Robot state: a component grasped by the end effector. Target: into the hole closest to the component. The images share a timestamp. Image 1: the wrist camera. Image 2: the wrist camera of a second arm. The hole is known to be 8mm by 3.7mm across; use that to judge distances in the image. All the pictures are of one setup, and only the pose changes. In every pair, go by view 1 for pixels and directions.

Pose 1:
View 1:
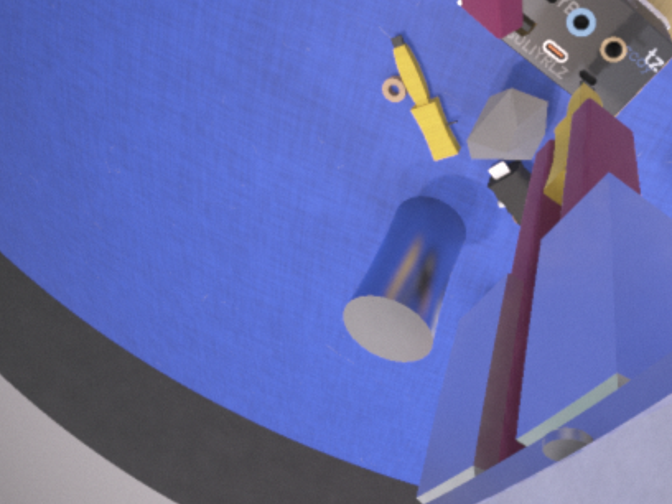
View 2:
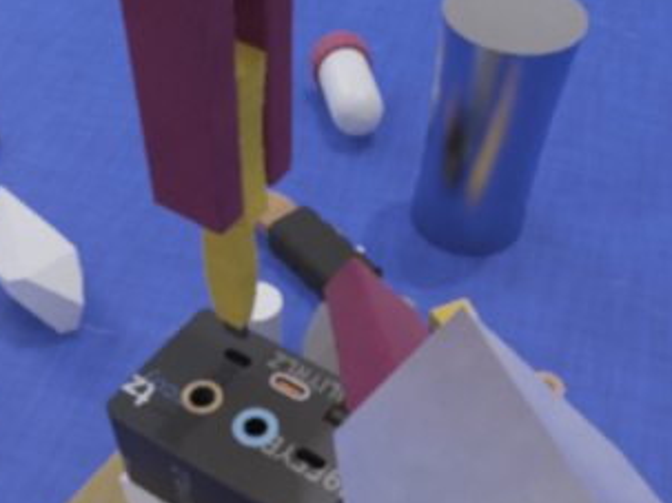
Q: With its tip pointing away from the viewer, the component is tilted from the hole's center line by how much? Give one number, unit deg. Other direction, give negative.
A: 0
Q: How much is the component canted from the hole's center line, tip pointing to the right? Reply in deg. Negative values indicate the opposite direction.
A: 0
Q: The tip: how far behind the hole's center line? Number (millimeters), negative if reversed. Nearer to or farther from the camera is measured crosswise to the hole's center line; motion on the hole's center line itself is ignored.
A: 0.0
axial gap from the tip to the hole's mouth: 9.8 mm

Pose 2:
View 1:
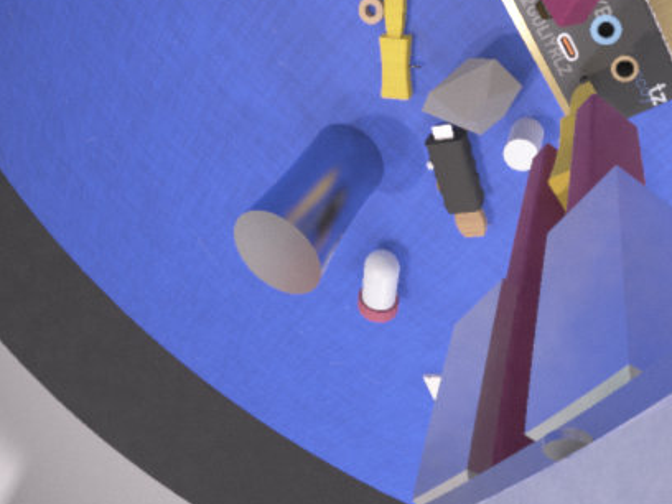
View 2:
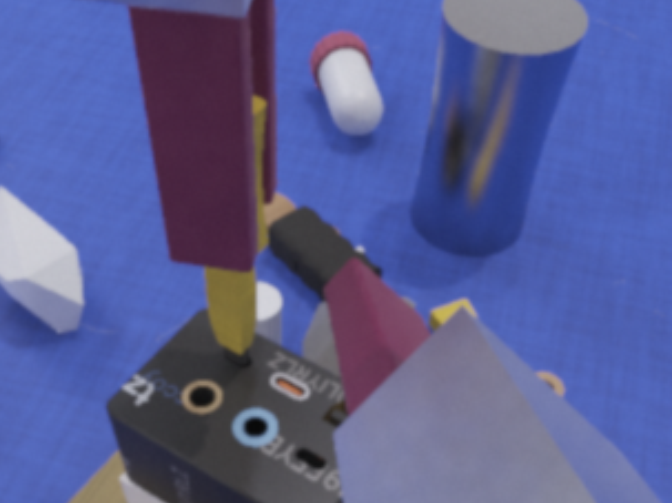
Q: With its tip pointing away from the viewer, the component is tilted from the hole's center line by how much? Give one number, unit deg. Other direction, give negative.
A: 0
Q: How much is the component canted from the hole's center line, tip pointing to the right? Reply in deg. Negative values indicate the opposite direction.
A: 0
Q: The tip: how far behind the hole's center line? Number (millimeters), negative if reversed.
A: 0.3
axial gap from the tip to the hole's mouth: 0.2 mm

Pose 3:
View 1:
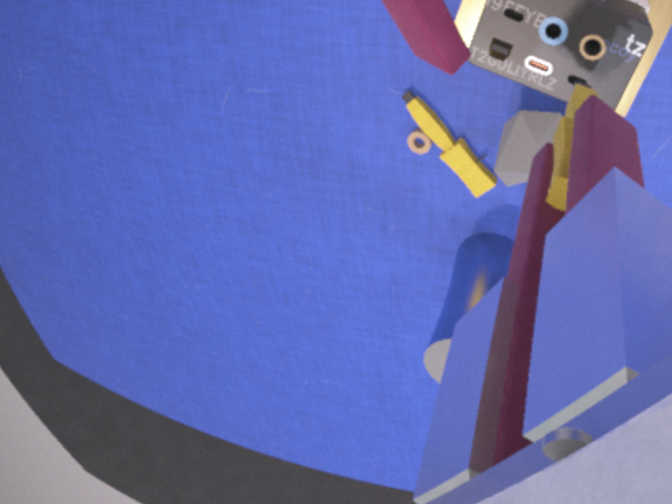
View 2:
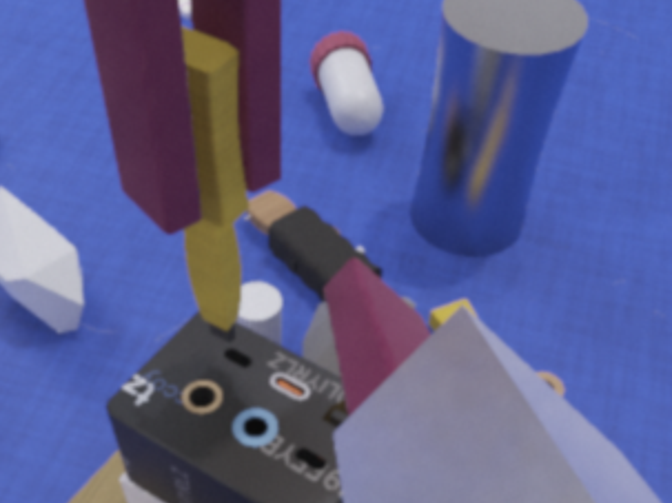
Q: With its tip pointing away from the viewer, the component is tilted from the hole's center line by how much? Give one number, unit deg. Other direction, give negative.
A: 0
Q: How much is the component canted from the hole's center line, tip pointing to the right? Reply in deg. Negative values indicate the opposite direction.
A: -1
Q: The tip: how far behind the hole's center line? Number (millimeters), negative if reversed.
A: -2.3
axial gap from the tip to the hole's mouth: 10.8 mm

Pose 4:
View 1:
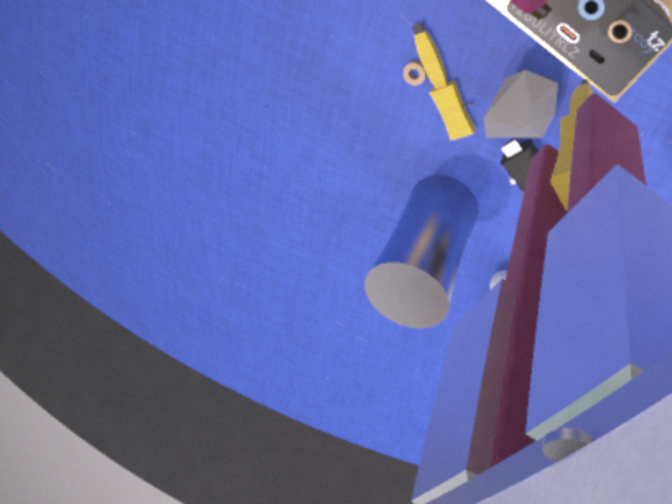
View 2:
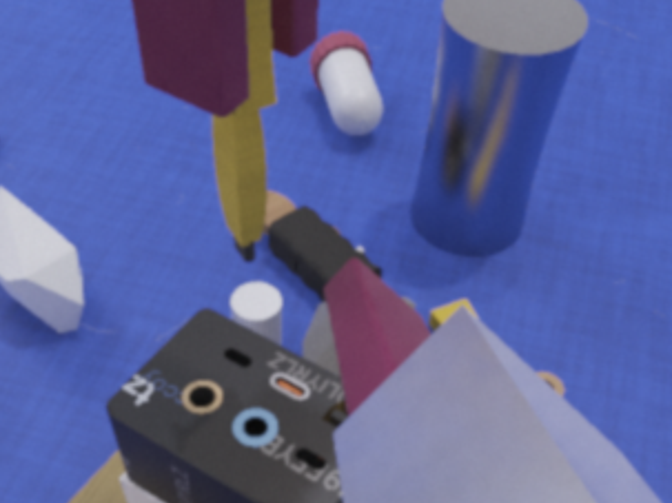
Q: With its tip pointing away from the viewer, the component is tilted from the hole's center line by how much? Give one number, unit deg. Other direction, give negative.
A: 0
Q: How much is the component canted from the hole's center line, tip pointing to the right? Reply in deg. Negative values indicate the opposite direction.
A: 0
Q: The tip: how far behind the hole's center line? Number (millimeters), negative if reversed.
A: 0.0
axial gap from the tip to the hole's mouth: 36.1 mm

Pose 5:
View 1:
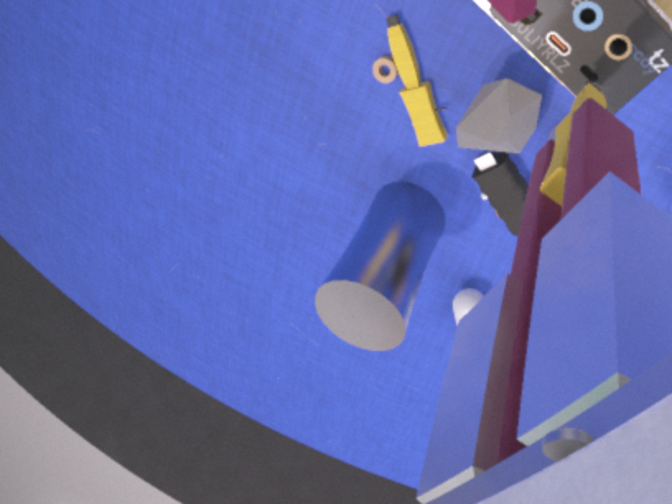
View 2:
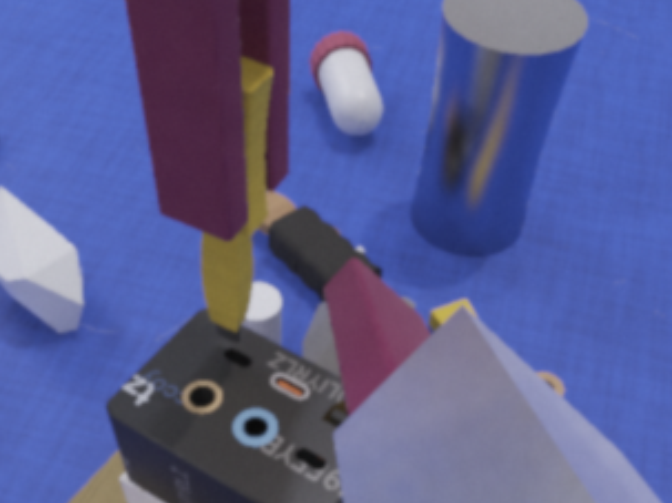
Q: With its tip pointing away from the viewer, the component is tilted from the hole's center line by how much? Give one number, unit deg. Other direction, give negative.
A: 0
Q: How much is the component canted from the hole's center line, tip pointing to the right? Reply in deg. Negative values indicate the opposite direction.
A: 2
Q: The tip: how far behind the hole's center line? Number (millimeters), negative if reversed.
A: 3.5
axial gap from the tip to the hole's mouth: 4.9 mm
